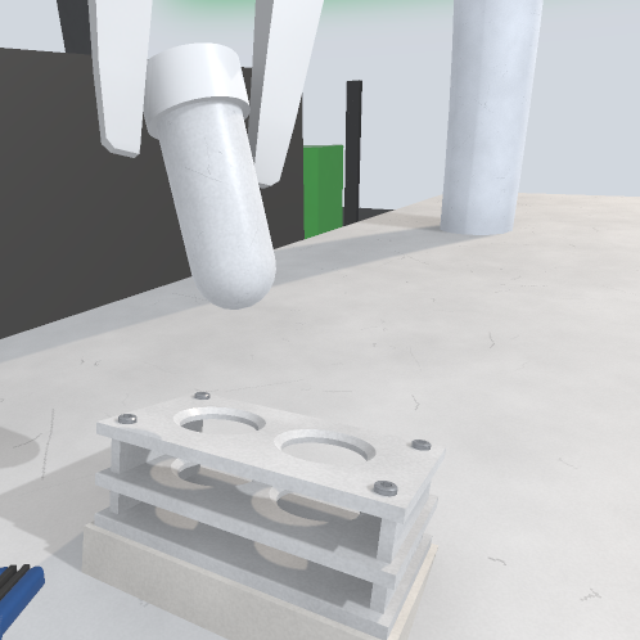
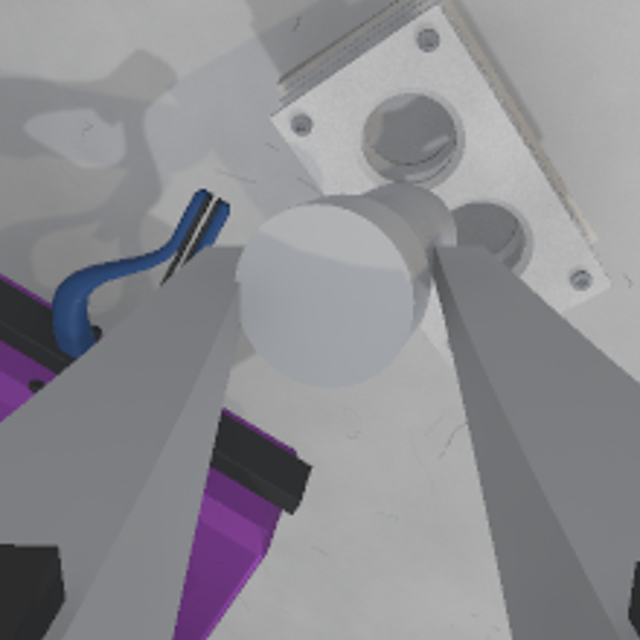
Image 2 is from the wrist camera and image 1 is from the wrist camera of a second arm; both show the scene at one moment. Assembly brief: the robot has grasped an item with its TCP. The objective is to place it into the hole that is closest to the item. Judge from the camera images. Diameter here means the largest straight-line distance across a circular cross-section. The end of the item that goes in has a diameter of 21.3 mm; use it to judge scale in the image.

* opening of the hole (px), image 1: [219, 419]
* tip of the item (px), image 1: [243, 308]
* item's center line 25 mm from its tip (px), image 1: [220, 209]
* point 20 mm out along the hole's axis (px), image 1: [224, 348]
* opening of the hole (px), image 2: [408, 141]
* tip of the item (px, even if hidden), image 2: [411, 230]
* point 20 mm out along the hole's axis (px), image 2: [409, 170]
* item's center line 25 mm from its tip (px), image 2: [380, 253]
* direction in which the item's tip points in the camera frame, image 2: [0.35, -0.19, 0.92]
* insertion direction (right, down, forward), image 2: [0.12, -0.43, 0.90]
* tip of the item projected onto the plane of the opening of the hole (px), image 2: [410, 176]
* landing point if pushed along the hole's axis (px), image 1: [234, 428]
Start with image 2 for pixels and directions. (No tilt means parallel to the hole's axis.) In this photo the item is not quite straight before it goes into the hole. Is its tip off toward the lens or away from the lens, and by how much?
Away from the lens, 14°
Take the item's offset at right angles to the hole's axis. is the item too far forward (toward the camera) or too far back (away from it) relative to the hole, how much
too far back, 8 mm
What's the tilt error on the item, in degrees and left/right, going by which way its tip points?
12° right
